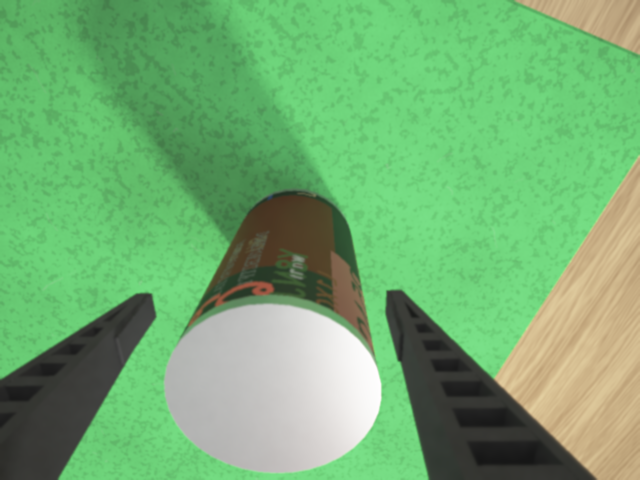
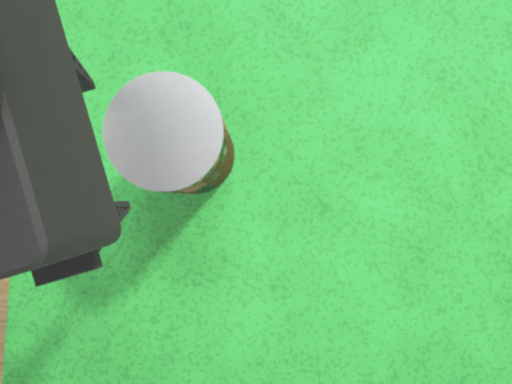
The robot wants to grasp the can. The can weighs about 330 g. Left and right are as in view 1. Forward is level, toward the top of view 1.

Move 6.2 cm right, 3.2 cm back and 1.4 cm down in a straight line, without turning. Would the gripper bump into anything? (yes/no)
yes
